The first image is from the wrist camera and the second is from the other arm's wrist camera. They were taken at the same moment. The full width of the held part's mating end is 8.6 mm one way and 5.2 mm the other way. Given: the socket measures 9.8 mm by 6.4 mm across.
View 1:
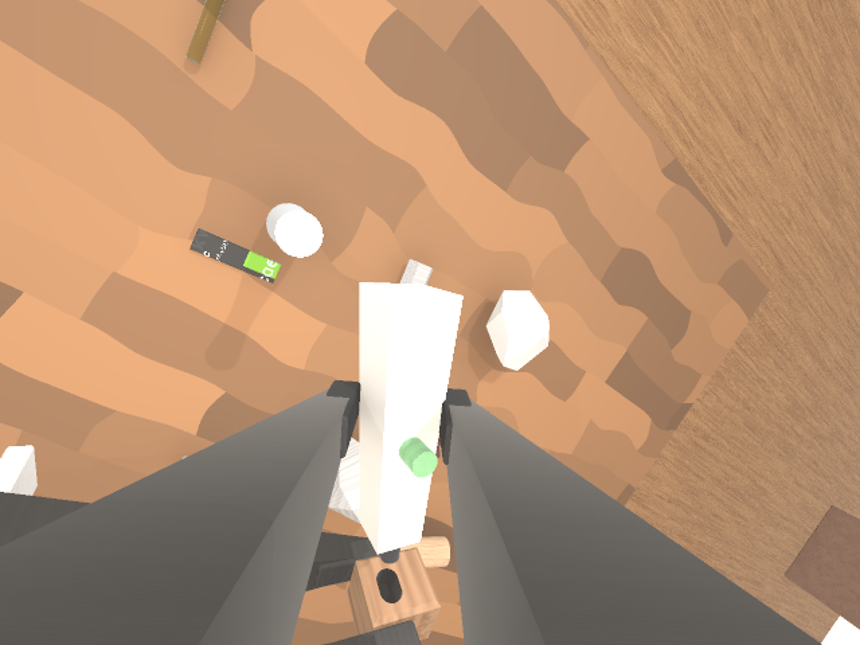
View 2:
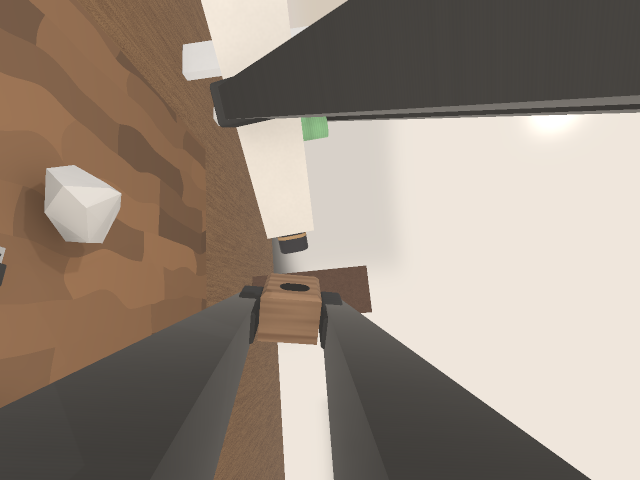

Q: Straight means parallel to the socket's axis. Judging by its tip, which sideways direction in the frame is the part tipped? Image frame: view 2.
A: Right
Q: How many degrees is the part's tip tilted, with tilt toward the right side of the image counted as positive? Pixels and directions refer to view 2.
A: 15°
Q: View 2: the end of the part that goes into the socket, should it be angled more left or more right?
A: left
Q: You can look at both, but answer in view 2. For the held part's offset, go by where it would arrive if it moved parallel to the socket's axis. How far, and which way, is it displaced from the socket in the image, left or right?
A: 1.1 mm left
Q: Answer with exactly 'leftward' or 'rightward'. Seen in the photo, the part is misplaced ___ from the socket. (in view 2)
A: leftward
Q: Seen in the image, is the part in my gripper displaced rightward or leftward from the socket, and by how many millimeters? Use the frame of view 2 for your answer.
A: Leftward, 1.1 mm
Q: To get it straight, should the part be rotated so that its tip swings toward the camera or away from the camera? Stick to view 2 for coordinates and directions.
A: Toward the camera
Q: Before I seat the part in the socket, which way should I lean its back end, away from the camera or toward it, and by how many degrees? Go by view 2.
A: Away from the camera, by 3 degrees.
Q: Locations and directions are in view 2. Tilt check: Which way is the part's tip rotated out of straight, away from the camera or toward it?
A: The tip is rotated 3° away from the camera.
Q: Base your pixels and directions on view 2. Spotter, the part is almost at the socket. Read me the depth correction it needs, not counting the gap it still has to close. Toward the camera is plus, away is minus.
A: -3.2 mm
